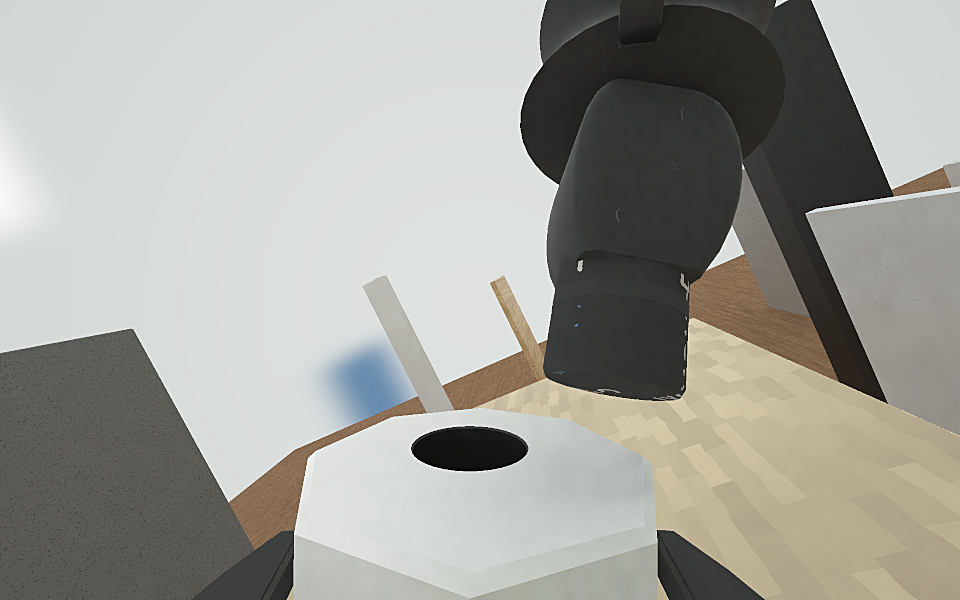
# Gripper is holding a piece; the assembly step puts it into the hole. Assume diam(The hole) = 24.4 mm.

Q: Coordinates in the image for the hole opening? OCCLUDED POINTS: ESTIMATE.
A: [469, 445]
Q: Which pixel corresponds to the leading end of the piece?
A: [608, 386]
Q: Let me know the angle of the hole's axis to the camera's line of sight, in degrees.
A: 69.2 deg
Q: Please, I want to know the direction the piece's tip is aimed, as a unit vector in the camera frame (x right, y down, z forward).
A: [-0.21, 0.93, -0.30]
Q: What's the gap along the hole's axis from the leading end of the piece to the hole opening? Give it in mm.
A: 16.9 mm
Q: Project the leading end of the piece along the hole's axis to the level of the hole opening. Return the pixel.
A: [608, 487]
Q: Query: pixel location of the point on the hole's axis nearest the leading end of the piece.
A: [470, 367]
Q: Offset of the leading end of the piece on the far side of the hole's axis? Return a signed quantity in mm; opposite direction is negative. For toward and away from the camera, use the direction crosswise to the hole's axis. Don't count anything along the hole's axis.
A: -14.6
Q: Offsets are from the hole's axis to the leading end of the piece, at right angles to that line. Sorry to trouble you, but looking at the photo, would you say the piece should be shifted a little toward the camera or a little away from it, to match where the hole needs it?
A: away
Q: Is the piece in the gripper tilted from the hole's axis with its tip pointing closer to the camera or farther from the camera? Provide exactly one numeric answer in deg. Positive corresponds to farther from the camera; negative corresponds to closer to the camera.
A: -19.4
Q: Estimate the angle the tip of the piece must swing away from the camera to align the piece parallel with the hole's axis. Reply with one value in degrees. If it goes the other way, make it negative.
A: 19.4
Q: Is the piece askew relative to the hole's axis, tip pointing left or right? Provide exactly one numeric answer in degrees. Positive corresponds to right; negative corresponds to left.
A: -9.0
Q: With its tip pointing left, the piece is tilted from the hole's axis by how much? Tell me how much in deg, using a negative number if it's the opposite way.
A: 9.0
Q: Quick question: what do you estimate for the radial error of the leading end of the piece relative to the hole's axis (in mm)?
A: 29.8 mm
